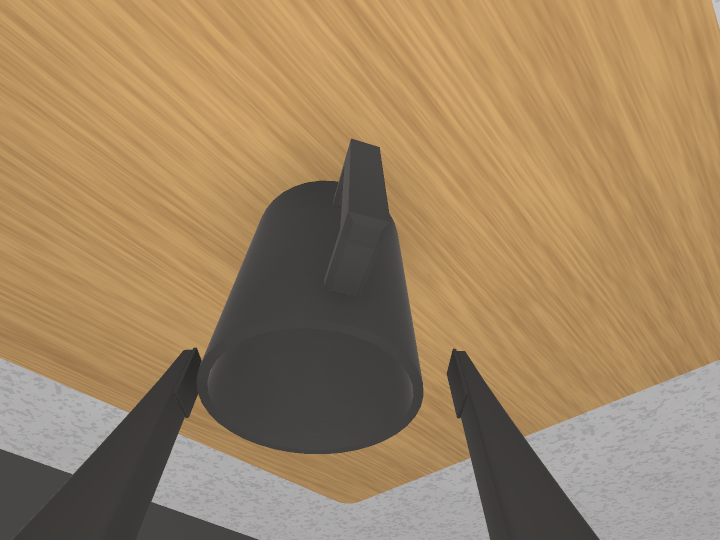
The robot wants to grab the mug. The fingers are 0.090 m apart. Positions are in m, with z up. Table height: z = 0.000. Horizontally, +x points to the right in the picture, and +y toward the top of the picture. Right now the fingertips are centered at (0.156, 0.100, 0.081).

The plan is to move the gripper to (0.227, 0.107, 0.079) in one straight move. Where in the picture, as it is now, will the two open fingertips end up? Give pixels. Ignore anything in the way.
(398, 343) and (649, 344)

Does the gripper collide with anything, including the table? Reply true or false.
true

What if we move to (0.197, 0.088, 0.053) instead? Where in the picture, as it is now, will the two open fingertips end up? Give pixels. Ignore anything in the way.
(323, 327) and (525, 328)

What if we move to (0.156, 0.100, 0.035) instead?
(235, 281) and (430, 282)
